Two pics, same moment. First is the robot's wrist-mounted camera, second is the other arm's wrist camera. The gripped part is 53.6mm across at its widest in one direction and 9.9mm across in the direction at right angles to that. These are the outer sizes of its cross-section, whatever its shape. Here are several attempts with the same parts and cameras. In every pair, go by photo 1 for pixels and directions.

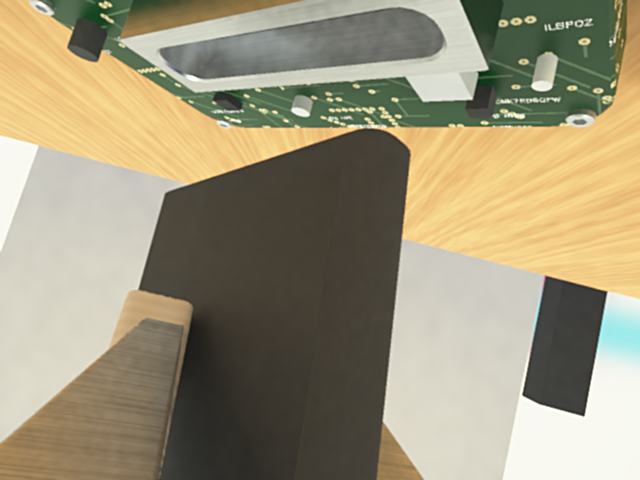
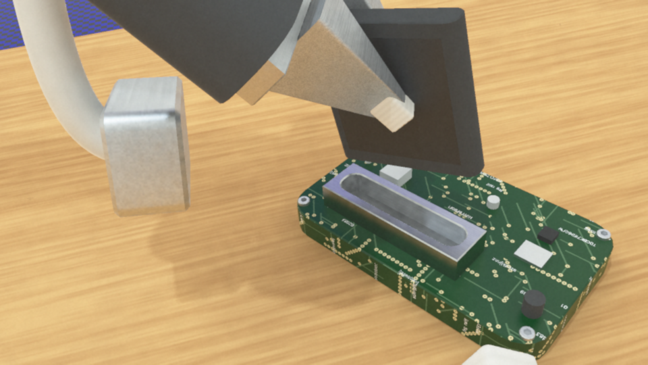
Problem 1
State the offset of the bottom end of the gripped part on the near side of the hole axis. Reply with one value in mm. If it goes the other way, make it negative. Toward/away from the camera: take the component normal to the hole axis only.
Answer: -4

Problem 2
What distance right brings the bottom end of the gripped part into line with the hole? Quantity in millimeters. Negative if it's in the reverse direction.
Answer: -4
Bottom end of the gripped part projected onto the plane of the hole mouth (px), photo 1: [294, 73]
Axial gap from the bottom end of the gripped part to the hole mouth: 19 mm

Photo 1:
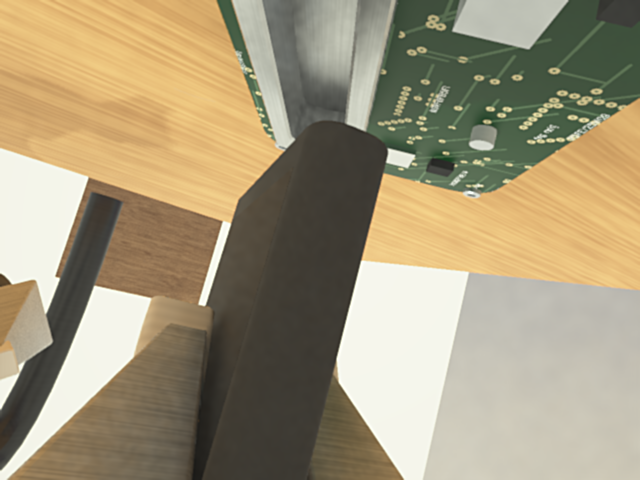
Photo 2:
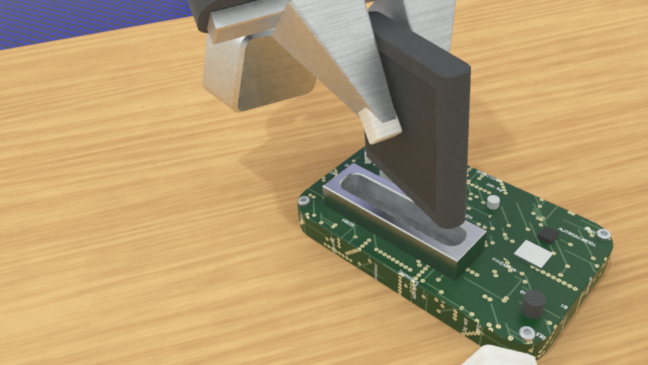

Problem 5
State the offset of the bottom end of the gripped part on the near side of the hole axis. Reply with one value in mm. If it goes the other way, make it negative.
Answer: -5

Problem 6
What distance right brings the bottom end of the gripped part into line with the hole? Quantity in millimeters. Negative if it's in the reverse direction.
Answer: -1
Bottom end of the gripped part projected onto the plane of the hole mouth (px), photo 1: [313, 105]
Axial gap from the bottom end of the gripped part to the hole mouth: 13 mm
